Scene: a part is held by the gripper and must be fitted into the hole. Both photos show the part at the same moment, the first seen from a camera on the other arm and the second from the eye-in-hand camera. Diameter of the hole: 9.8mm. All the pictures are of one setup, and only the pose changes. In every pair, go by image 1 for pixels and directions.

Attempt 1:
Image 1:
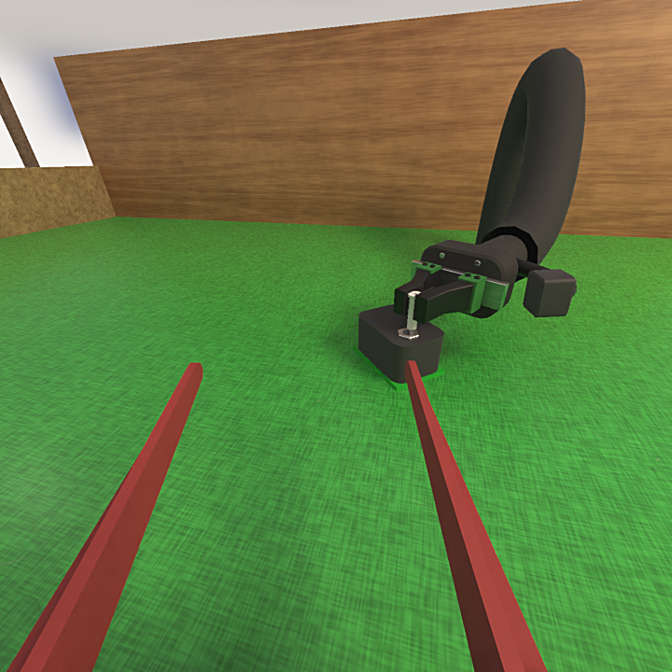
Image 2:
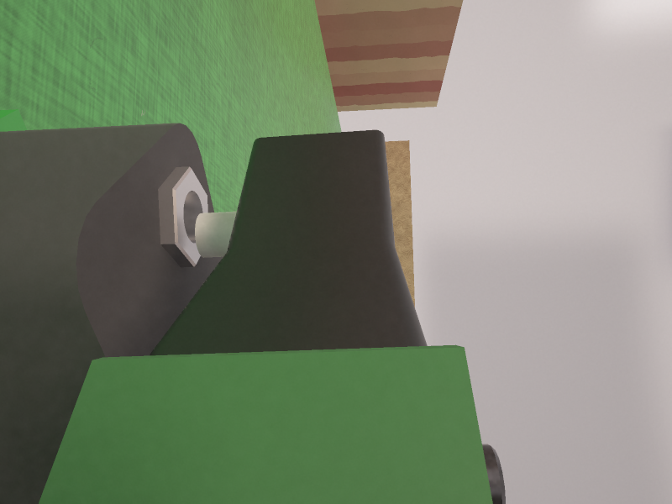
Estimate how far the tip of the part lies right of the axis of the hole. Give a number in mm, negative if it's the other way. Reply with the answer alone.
2.5
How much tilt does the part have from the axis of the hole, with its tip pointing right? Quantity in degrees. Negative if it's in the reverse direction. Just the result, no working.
1

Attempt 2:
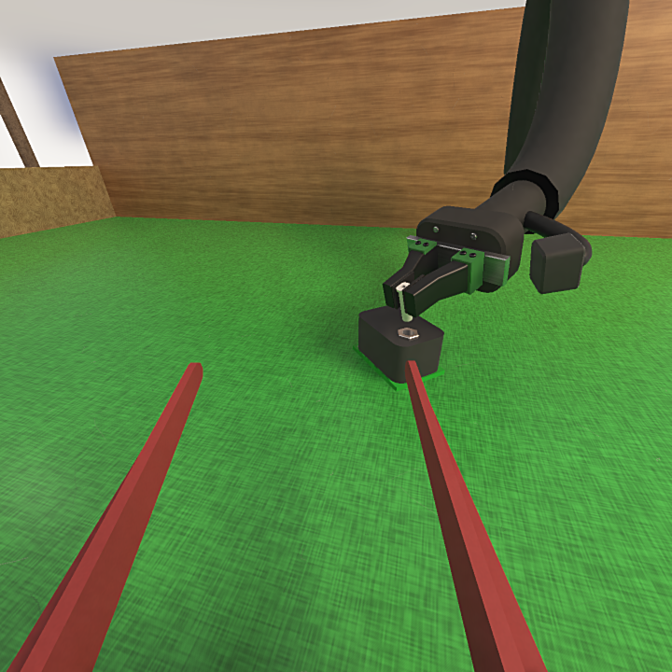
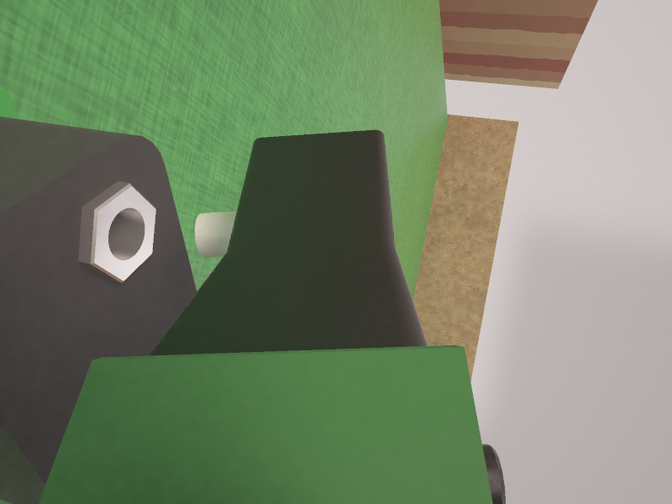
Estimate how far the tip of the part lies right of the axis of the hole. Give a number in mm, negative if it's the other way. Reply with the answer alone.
-1.8
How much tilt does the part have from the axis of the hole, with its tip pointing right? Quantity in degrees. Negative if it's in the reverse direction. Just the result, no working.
10

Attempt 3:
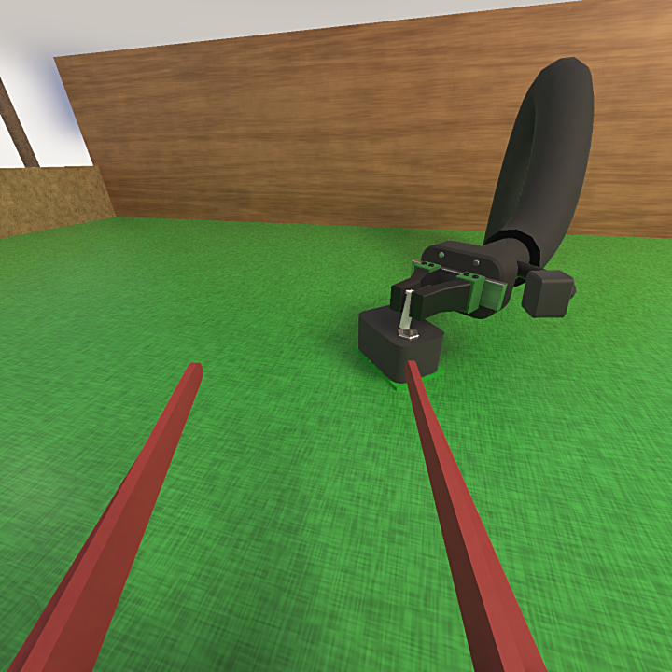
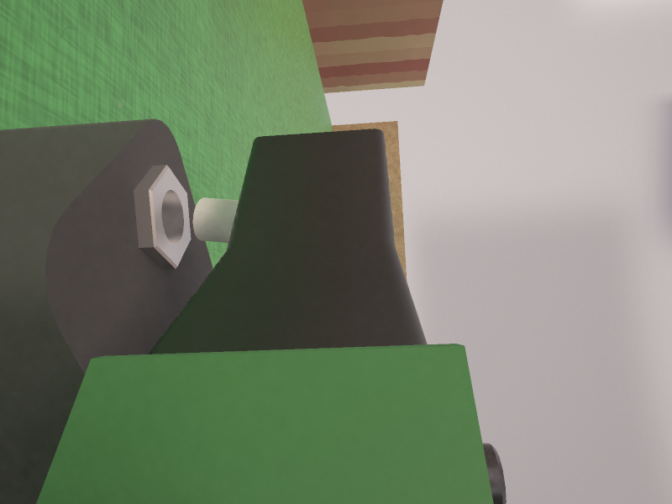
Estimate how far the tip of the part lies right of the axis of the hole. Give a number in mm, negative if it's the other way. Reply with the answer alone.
-3.6
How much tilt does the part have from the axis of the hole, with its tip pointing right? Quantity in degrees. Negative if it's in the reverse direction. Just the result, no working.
-7
